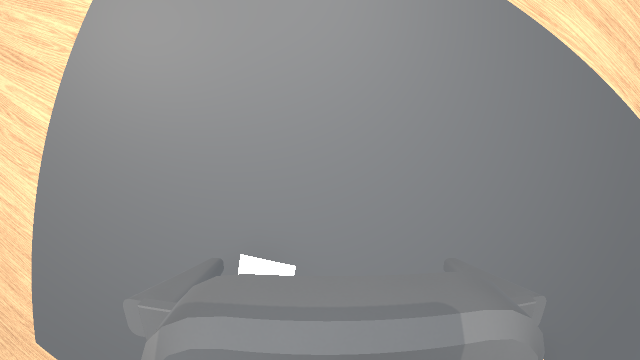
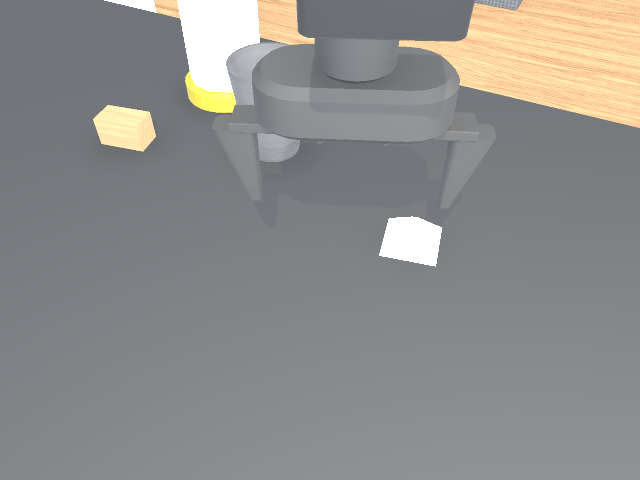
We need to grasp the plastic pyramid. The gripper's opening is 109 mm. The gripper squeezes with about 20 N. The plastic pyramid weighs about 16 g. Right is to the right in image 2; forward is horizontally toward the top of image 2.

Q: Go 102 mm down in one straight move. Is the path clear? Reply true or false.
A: false
